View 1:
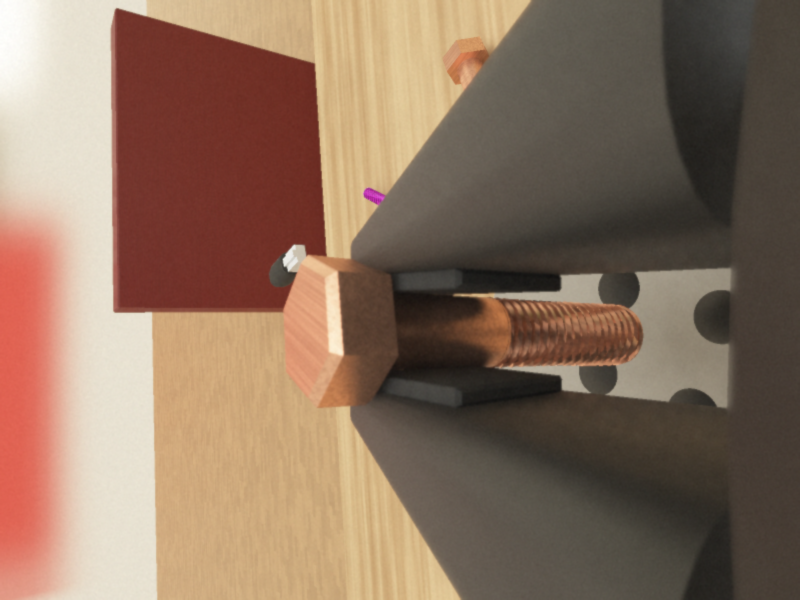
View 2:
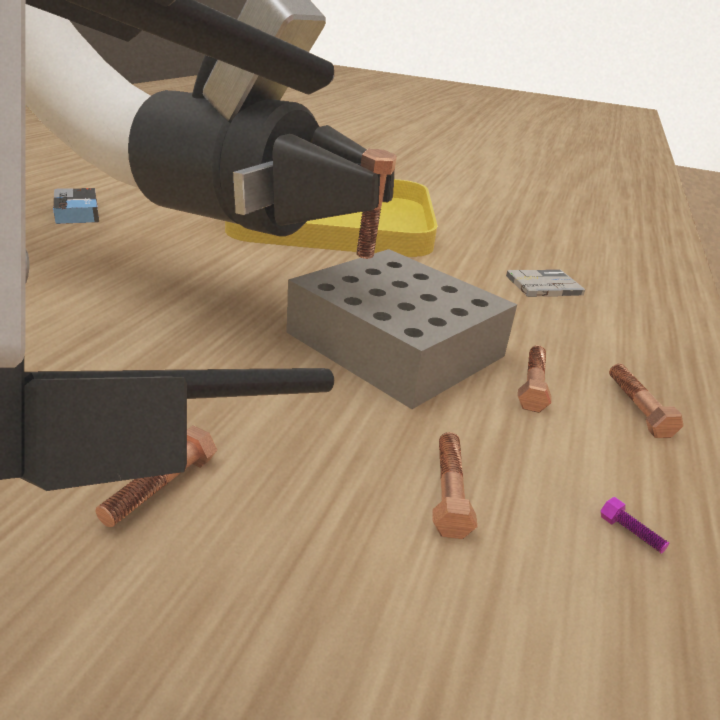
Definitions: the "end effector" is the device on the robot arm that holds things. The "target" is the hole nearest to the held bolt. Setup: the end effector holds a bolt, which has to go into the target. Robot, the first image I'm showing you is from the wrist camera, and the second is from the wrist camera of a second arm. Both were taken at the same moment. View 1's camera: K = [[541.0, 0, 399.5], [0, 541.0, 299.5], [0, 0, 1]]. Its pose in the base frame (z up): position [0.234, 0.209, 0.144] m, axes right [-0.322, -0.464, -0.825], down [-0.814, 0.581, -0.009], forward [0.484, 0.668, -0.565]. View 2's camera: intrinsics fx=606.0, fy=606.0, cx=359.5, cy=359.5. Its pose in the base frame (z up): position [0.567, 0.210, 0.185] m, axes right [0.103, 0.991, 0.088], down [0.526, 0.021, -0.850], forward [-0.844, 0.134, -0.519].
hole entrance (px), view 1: (720, 317)
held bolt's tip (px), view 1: (618, 334)
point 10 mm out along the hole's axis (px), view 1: (693, 317)
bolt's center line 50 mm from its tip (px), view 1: (341, 329)
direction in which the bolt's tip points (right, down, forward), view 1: [0.86, 0.05, 0.51]
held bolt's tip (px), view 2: (364, 254)
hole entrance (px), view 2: (353, 301)
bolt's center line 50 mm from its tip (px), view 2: (378, 162)
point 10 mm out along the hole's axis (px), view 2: (354, 284)
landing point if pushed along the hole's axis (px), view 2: (360, 301)
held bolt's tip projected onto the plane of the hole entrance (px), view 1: (703, 330)
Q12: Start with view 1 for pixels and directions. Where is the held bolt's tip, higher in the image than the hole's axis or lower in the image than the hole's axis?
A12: lower
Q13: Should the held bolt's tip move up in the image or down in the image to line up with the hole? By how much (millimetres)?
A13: up, 3 mm
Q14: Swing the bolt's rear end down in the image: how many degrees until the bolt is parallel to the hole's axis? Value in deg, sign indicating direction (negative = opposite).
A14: 2
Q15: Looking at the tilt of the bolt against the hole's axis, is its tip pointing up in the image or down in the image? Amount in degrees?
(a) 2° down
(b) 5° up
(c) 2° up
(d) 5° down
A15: a
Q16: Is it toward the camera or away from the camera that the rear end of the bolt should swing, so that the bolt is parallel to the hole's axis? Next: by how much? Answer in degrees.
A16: toward, 4°
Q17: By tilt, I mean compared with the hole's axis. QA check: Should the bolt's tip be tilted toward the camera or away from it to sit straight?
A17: The tip should be tilted 4° away from the camera.
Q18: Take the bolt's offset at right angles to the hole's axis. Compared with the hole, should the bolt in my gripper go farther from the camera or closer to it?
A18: It should go closer to the camera.
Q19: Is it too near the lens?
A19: No
